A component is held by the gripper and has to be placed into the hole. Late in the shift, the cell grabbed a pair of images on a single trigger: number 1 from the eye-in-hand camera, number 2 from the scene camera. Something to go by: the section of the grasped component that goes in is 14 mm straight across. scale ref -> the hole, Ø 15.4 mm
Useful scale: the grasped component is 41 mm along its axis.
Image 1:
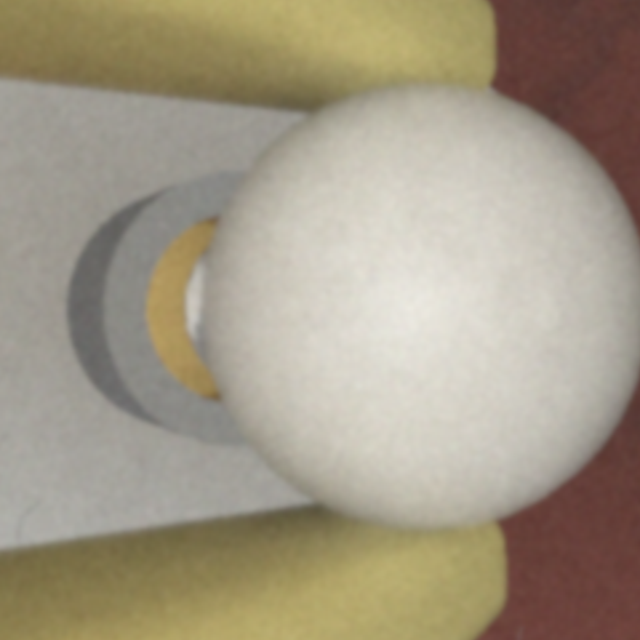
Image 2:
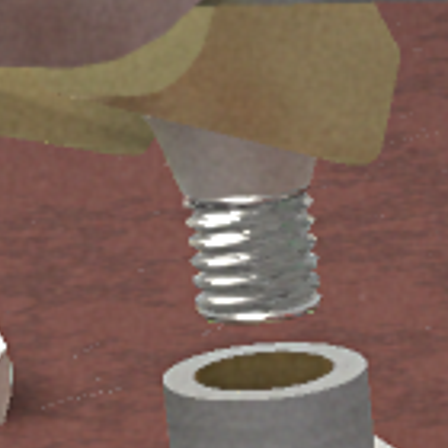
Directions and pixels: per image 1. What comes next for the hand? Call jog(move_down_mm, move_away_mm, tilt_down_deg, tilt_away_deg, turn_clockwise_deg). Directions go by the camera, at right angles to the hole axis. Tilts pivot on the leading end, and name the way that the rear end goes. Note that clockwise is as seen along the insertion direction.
jog(0.0, -0.3, 0, 0, 0)
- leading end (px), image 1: x=270, y=308
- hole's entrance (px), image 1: x=241, y=308
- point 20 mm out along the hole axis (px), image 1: x=321, y=306
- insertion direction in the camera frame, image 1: [-0.32, 0.03, 0.95]
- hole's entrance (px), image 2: x=263, y=370
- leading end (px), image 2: x=259, y=309
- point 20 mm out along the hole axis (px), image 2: x=245, y=193
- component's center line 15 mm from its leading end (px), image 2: x=245, y=176
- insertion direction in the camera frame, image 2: [0.13, 0.98, 0.17]
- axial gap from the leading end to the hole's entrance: 6.9 mm
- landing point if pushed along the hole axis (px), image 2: x=265, y=369
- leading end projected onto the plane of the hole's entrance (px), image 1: x=245, y=308
